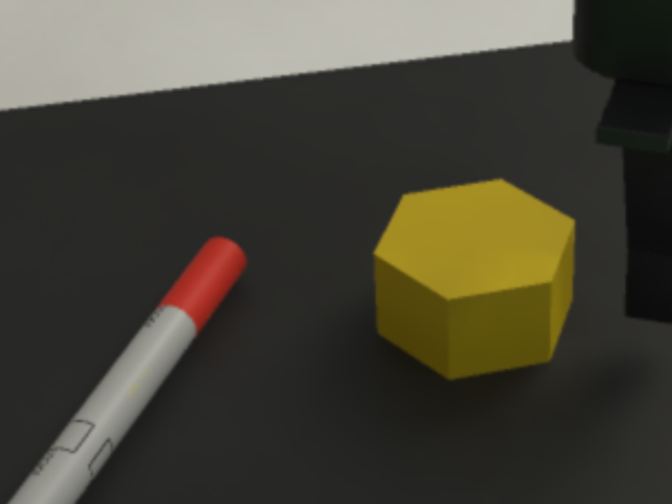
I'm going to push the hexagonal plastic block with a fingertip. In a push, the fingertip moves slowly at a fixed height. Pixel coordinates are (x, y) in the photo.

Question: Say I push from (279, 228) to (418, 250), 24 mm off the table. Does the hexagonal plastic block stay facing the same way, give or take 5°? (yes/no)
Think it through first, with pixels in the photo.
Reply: In the photo, it goes mostly right.
The center of mass is at (475, 276). Projected to the push's height, it's at (475, 260).
The push's line passes through the center of mass.
Pushing right, through the center of mass, slides it with almost no turn.
Answer: yes
